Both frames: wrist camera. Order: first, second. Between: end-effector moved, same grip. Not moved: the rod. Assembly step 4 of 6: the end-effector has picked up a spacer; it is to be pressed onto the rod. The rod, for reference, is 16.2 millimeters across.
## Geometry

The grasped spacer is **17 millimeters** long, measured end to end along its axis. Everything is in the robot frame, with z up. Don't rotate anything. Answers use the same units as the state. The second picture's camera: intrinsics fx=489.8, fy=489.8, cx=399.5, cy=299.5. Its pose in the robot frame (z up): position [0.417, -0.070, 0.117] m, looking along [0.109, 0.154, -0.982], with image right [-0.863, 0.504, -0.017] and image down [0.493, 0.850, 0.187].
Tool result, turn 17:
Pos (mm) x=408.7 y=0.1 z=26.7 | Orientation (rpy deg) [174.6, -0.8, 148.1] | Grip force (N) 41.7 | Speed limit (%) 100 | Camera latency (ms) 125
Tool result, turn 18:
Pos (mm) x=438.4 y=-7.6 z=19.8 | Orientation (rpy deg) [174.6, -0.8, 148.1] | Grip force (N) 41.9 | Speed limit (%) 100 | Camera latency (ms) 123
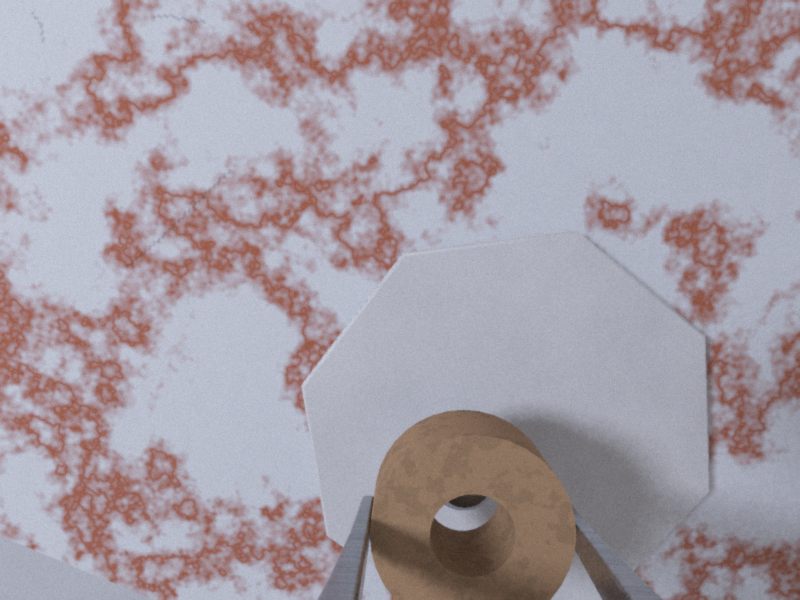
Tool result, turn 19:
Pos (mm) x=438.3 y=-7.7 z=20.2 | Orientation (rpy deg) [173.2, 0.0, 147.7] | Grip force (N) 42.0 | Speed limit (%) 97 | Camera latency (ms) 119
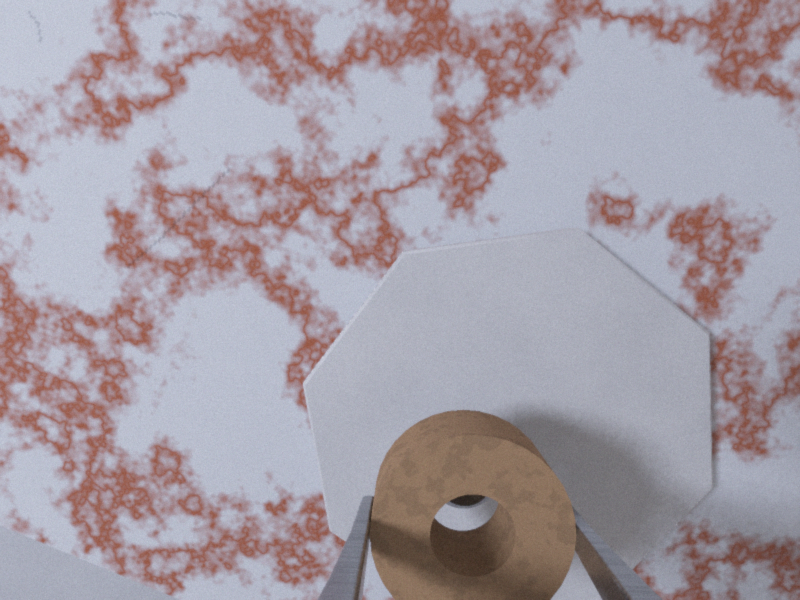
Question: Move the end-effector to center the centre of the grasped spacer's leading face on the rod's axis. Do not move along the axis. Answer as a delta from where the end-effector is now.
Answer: x=-1.2 y=0.0 z=0.0

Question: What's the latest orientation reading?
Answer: [173.2, 0.0, 147.7]

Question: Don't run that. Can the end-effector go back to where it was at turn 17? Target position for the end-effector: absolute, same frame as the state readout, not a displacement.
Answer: x=408.7 y=0.1 z=26.7

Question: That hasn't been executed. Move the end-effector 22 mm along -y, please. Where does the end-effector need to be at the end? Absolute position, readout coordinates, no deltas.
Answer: x=438.3 y=-29.7 z=20.2
